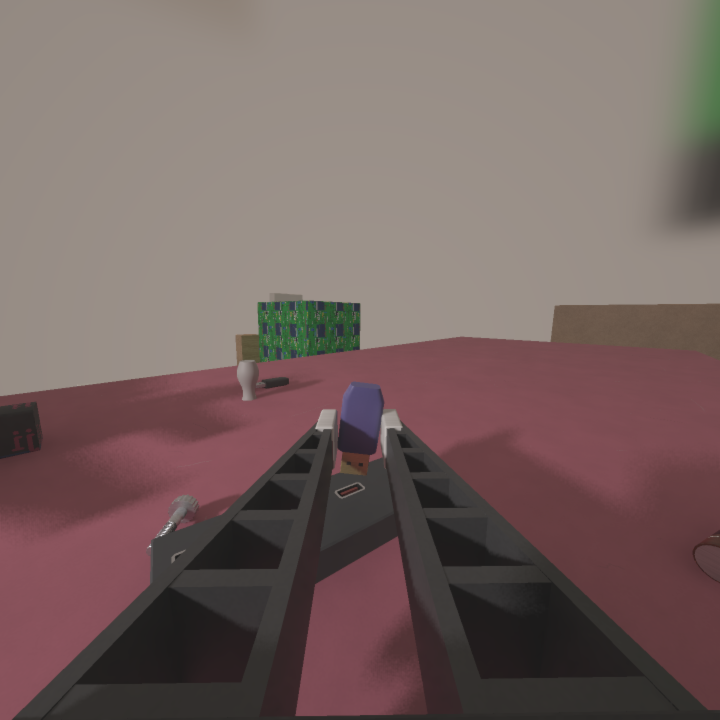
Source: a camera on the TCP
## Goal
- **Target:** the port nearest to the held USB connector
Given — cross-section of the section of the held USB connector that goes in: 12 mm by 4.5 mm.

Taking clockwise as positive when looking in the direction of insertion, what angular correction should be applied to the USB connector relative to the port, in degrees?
-35°
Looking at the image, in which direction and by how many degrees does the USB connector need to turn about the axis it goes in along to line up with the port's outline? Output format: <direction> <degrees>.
counterclockwise 35
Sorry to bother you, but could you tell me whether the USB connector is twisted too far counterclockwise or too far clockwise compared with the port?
Clockwise
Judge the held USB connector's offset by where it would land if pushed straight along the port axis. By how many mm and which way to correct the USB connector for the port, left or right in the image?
1 mm left
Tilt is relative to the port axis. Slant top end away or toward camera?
away
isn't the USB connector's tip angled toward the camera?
no
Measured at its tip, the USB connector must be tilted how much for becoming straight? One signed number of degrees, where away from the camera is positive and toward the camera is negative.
-9°
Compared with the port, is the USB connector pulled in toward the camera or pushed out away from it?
Pulled in
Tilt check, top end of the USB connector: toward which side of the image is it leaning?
Right
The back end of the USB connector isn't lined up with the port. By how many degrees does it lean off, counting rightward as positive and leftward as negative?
+6°
